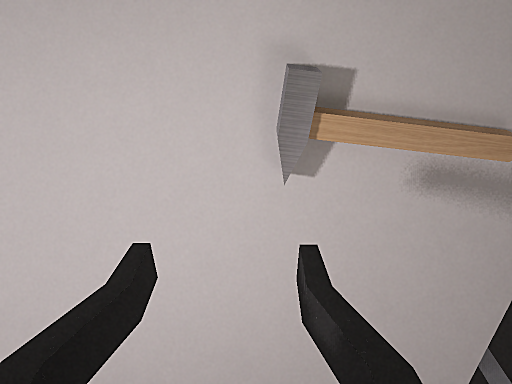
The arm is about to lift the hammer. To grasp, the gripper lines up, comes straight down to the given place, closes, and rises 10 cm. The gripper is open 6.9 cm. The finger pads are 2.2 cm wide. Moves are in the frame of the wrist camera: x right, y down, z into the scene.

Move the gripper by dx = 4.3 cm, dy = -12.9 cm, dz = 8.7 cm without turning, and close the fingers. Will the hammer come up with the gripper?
Yes.

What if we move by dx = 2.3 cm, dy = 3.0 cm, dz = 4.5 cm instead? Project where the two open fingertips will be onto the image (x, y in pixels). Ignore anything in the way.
(214, 293) and (325, 294)

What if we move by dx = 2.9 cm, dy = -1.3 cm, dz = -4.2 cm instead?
(197, 249) and (397, 251)
